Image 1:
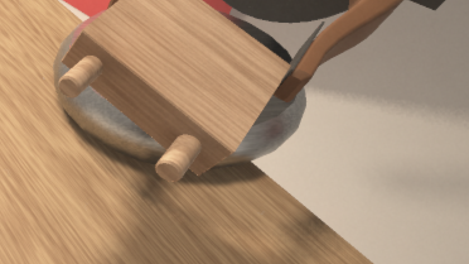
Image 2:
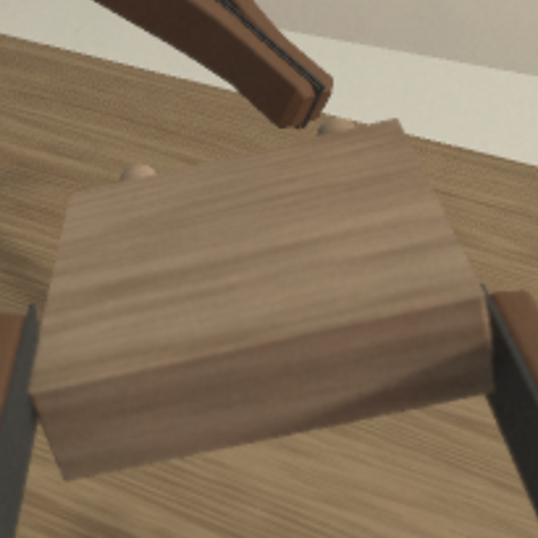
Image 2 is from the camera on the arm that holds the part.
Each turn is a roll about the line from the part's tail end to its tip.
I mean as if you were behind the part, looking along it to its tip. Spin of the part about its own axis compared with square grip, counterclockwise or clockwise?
counterclockwise

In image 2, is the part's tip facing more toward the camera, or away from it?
away

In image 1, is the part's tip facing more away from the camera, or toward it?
toward

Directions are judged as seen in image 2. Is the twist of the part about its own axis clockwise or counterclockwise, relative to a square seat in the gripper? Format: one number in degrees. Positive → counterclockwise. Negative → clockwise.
12
